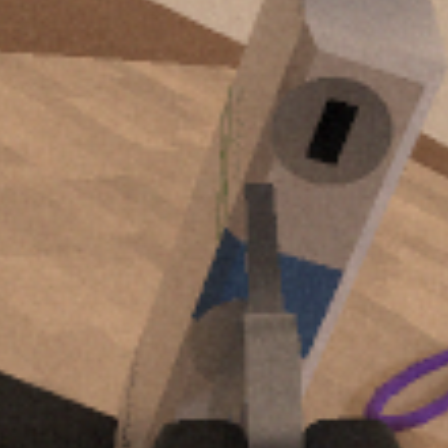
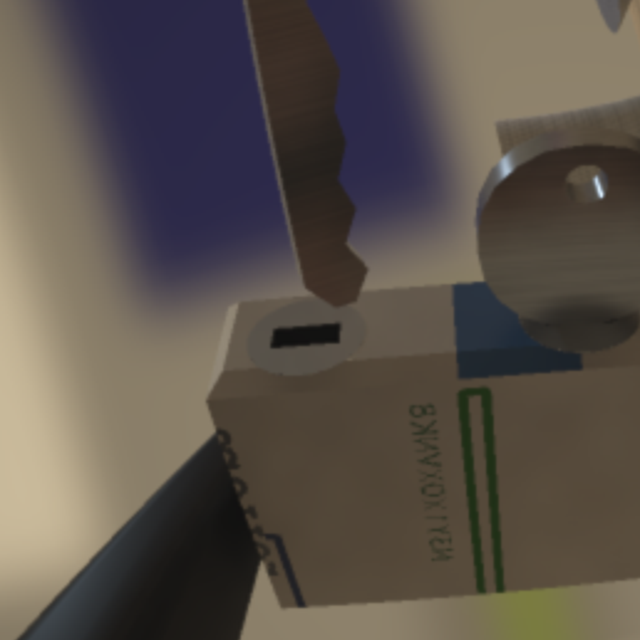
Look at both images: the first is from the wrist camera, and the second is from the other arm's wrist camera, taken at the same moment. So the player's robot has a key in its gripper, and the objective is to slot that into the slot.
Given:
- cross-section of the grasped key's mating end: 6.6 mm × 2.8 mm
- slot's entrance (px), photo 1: (331, 132)
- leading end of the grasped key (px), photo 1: (258, 199)
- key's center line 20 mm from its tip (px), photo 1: (264, 306)
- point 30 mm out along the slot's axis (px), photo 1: (346, 289)
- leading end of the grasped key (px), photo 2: (342, 297)
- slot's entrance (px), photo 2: (305, 335)
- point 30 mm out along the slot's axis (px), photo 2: (255, 59)
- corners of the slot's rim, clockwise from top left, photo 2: (273, 328), (341, 322), (339, 343), (269, 349)
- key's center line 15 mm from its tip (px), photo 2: (313, 149)
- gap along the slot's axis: 0.9 cm
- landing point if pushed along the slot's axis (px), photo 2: (354, 369)
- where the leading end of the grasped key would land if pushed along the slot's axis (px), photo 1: (258, 159)

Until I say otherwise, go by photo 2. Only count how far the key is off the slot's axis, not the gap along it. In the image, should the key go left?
Yes

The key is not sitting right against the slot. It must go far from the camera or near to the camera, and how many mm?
Far from the camera, by 7 mm.

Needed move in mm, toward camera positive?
-7 mm

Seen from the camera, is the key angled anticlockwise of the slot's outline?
Yes

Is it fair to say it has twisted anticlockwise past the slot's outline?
Yes
